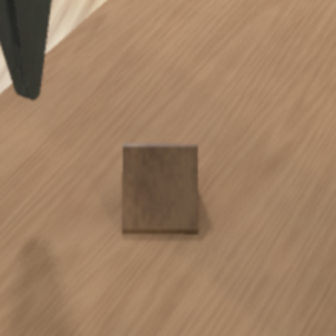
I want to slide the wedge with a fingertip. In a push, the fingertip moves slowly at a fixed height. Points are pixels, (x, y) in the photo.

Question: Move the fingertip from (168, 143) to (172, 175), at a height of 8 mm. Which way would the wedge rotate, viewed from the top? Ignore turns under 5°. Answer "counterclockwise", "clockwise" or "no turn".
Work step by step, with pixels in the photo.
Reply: In the photo, it goes mostly down.
The center of mass is at (159, 187).
The push's line passes right of the center of mass.
Pushing down, right of the center of mass, turns it clockwise.
Answer: clockwise
